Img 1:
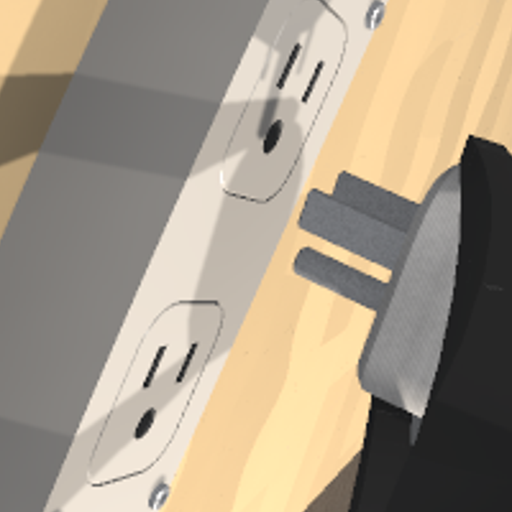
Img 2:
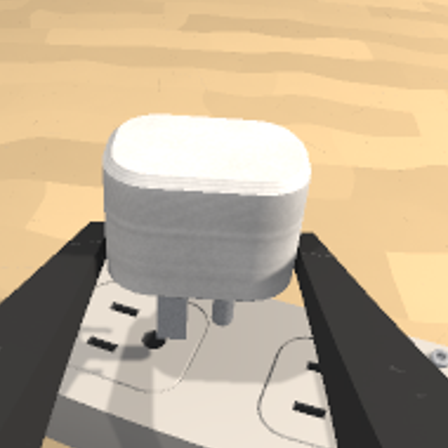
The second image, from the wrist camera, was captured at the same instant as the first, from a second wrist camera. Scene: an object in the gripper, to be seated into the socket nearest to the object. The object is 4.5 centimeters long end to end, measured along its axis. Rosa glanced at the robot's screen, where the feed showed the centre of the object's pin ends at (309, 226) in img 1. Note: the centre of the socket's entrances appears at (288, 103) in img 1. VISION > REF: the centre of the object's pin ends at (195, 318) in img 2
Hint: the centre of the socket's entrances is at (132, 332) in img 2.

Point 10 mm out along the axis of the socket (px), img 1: (343, 127)
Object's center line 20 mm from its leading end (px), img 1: (425, 279)
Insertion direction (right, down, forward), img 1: [-0.89, -0.35, 0.28]
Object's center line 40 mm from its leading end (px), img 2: (206, 166)
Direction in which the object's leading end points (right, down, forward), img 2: [-0.07, 0.79, 0.61]
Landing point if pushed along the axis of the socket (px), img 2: (194, 351)
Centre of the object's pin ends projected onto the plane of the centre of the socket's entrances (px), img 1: (246, 196)
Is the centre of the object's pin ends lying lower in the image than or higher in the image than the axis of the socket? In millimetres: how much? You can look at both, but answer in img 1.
Lower, 16.3 mm
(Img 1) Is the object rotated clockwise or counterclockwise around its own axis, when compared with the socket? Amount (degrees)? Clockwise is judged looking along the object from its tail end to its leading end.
Counterclockwise, 19°
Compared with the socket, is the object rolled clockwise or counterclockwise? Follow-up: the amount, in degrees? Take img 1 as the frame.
Counterclockwise, 19°
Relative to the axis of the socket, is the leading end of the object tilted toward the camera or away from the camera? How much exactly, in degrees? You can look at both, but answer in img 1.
Toward, 2°
